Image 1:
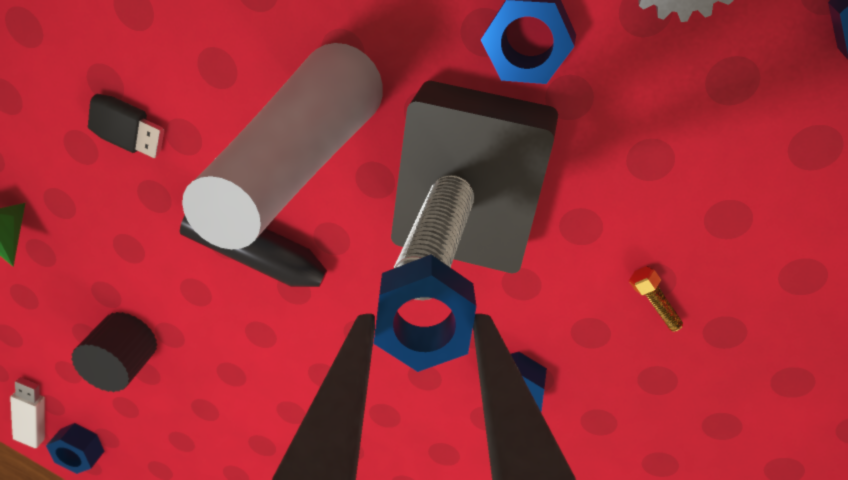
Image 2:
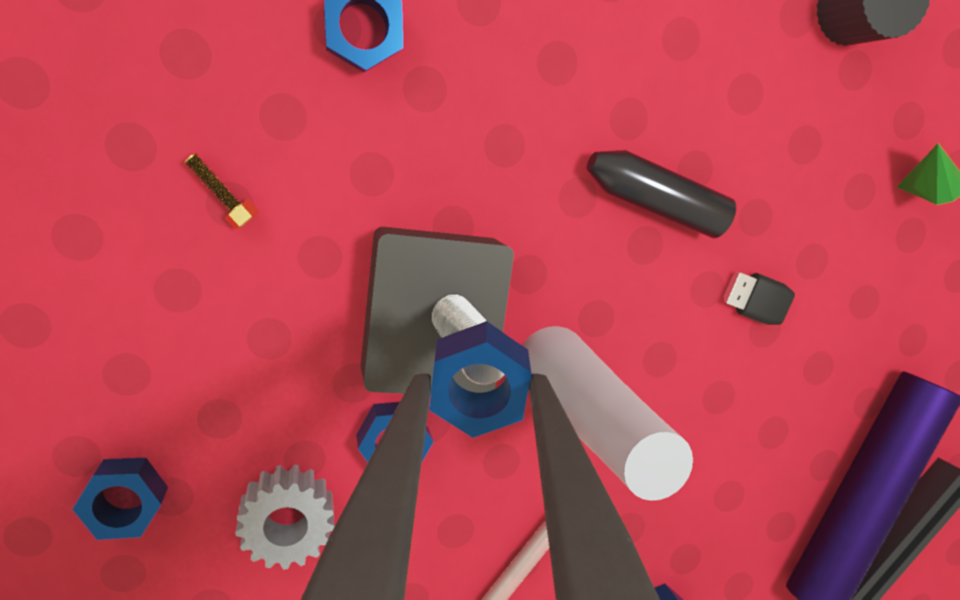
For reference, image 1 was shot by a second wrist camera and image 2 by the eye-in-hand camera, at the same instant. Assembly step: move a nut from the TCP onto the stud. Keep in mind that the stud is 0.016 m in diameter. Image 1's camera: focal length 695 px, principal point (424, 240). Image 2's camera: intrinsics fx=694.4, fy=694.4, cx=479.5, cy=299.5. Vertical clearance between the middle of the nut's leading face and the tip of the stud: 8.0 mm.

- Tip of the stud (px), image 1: (417, 280)
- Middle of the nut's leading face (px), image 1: (424, 300)
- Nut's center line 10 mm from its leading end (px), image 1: (424, 318)
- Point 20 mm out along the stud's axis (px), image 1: (400, 322)
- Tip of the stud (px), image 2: (486, 360)
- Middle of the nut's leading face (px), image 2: (479, 367)
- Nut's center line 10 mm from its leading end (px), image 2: (479, 384)
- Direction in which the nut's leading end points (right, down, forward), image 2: [0.00, -0.39, 0.92]
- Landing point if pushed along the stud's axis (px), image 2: (473, 358)
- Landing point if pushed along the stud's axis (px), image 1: (430, 284)
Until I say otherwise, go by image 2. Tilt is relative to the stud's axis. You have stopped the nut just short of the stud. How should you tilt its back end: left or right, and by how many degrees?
Right, 12.9°
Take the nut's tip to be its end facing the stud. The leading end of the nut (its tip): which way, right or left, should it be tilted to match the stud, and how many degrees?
Left, 12.9°
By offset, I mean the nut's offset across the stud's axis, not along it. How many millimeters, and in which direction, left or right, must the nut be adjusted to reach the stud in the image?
3.9 mm, right
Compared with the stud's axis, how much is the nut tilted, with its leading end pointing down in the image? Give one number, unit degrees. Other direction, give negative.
-9.5
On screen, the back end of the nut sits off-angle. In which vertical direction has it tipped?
Down
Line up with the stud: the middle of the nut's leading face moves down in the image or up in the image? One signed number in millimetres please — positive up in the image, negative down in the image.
-1.0
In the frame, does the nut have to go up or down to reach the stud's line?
It has to go down in the frame.
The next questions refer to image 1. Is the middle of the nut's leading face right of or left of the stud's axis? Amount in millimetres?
Right, 4.0 mm
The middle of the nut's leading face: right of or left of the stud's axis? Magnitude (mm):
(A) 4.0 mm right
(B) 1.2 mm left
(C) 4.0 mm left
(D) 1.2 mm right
A
